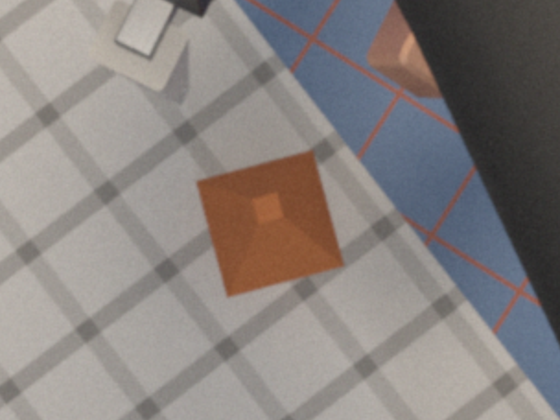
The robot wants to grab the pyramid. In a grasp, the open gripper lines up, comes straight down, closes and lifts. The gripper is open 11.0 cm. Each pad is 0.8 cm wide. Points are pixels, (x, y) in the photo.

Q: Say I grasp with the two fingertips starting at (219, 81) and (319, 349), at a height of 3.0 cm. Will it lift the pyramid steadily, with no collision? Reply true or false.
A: true
